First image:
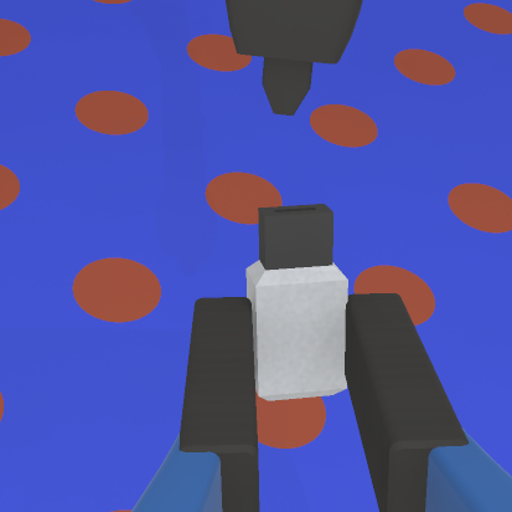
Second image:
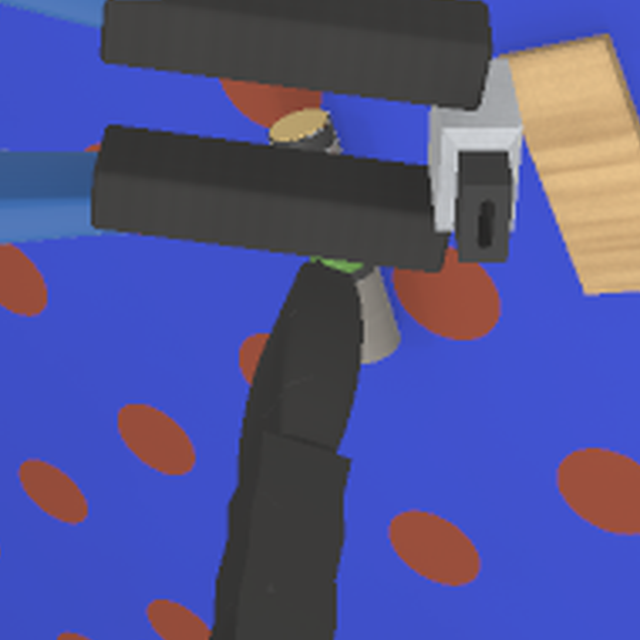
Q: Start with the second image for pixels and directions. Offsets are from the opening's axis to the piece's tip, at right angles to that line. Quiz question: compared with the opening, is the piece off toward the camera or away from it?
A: Toward it
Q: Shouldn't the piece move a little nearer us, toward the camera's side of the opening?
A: No
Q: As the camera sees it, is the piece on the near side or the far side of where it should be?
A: the near side
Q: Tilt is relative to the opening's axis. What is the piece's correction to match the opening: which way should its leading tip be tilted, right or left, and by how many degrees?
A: Left, 5 degrees
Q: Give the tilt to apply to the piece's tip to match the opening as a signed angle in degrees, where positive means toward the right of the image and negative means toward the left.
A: -5°
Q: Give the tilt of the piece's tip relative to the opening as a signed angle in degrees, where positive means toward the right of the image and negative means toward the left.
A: +5°
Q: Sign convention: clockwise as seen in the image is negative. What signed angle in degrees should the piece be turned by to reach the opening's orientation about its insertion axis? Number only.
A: 20
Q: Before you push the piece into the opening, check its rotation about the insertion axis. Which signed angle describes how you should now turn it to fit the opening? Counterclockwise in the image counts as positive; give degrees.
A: +20°
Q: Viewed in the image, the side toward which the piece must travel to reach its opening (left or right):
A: Right
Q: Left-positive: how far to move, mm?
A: -15 mm
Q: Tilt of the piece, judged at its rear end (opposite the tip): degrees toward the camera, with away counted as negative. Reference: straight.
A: -5°
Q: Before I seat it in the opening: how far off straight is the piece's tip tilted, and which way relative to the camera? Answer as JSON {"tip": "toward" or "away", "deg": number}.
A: {"tip": "toward", "deg": 5}
